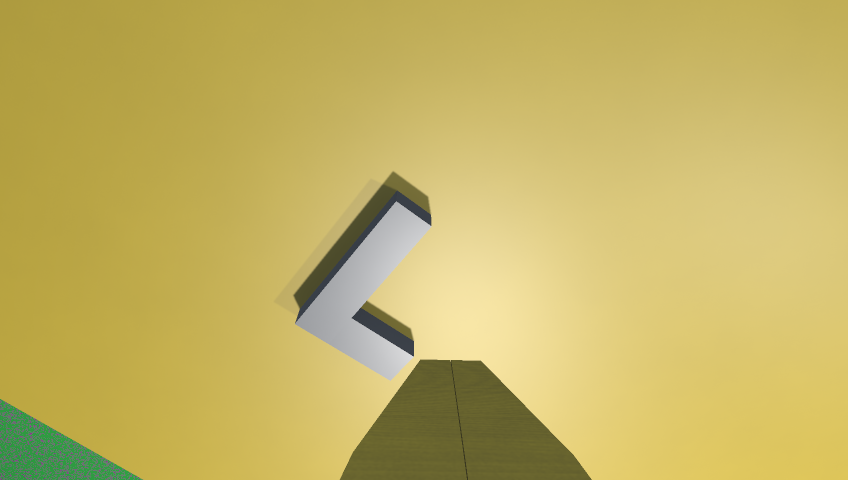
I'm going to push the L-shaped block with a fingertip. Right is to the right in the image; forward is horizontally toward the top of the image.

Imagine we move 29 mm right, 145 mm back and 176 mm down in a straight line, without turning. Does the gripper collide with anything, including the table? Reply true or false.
false
